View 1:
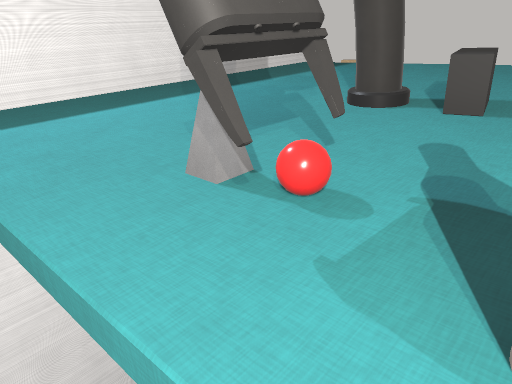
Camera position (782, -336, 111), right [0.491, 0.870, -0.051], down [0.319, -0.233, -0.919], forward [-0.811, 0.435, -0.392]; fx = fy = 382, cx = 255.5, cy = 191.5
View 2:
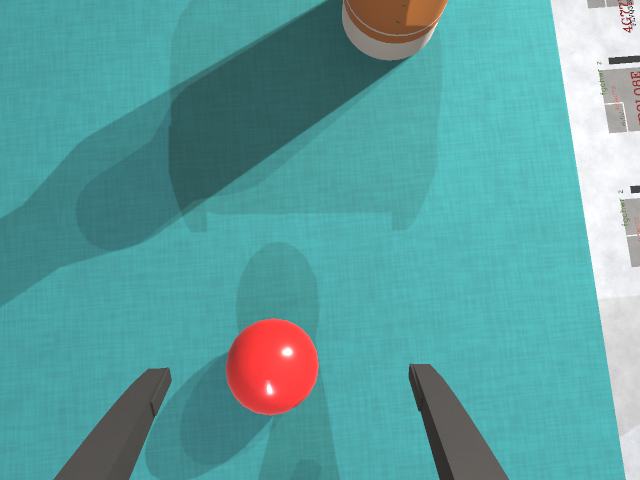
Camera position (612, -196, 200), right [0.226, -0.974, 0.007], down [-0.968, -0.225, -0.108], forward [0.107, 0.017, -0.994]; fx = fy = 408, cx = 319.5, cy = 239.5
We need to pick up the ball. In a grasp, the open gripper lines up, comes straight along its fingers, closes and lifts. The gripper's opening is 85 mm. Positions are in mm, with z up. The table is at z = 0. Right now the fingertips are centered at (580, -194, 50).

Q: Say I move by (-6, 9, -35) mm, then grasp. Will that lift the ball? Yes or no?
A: Yes

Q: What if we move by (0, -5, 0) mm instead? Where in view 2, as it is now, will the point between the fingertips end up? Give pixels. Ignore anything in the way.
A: (303, 374)

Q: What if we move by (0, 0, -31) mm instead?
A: (294, 356)
